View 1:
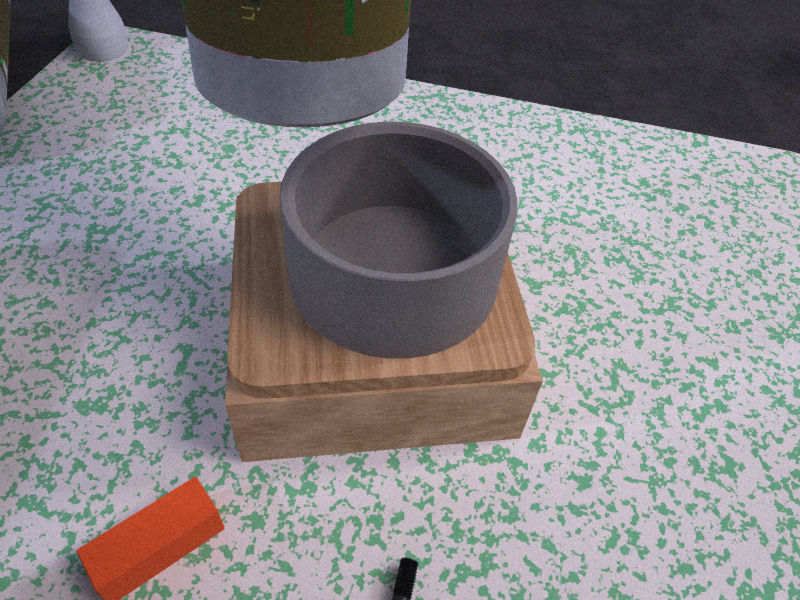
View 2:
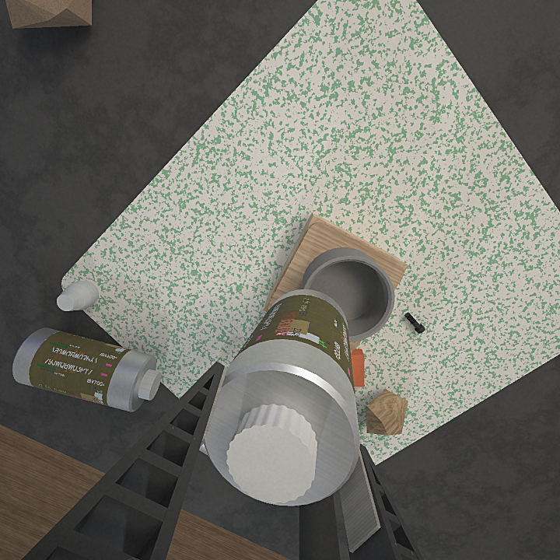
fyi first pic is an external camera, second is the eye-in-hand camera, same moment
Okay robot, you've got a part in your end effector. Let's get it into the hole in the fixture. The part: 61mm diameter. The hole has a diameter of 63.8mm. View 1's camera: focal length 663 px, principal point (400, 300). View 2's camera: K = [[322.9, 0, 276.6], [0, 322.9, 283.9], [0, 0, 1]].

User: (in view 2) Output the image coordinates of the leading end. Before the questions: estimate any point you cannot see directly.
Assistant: (305, 328)

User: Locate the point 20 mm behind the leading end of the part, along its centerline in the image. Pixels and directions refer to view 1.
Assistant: (299, 11)

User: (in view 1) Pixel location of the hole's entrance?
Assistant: (399, 191)

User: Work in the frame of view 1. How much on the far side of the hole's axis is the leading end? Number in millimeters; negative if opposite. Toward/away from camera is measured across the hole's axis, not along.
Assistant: 21.4

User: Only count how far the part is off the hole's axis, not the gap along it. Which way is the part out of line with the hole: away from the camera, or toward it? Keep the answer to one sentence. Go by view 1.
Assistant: It is out of line away from the camera.

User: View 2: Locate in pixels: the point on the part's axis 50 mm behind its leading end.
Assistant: (298, 357)

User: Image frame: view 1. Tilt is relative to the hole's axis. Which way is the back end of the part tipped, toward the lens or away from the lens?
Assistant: Away from the lens

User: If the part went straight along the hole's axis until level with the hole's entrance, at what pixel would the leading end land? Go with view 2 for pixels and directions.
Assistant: (305, 316)

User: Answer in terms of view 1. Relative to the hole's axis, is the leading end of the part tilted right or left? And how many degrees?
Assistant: Left, 1 deg

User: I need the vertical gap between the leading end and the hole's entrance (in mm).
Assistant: 23.7 mm

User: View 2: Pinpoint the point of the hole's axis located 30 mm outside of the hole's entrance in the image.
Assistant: (354, 315)

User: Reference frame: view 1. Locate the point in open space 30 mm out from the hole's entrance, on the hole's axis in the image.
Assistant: (405, 106)

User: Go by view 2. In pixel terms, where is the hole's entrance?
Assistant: (347, 301)

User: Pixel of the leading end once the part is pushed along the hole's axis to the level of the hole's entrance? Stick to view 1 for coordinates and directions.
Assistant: (306, 146)

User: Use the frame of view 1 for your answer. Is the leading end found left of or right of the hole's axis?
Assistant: Left

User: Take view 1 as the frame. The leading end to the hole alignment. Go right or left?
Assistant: Right

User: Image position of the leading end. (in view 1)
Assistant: (302, 81)
